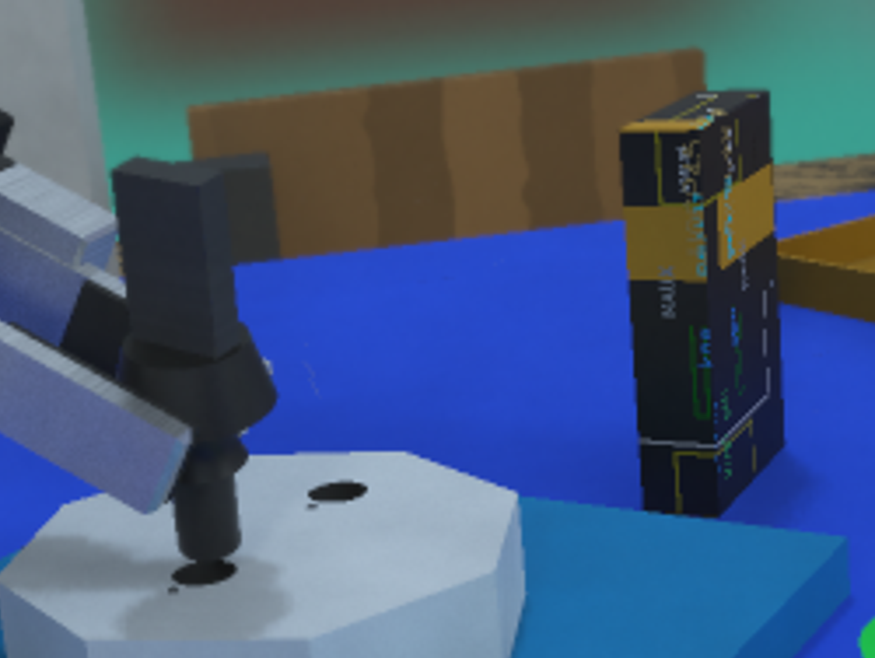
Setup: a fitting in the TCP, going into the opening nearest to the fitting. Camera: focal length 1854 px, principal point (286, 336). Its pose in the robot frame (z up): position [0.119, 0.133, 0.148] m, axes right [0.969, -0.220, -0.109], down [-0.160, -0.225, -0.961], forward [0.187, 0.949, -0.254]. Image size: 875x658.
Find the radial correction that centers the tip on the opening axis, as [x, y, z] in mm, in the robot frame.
[-1.4, 0.9, 0.0]
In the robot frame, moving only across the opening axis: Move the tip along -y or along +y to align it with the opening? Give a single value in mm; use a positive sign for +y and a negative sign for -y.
1
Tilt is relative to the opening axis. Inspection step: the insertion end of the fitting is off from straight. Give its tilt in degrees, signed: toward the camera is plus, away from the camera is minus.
-11°
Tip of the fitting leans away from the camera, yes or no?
Yes
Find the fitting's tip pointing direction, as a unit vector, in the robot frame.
[0.02, 0.20, -0.98]
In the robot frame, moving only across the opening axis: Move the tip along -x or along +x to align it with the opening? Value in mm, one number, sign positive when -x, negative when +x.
1
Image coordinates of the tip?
(209, 544)
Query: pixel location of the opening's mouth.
(204, 572)
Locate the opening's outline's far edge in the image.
(202, 560)
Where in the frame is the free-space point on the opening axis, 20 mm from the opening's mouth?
(189, 462)
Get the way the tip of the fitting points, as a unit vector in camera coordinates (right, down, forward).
[0.08, 0.90, 0.44]
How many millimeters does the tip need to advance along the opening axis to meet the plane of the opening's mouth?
5 mm
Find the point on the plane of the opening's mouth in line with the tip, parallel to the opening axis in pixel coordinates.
(213, 573)
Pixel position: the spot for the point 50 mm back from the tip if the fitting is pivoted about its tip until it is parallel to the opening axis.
(173, 257)
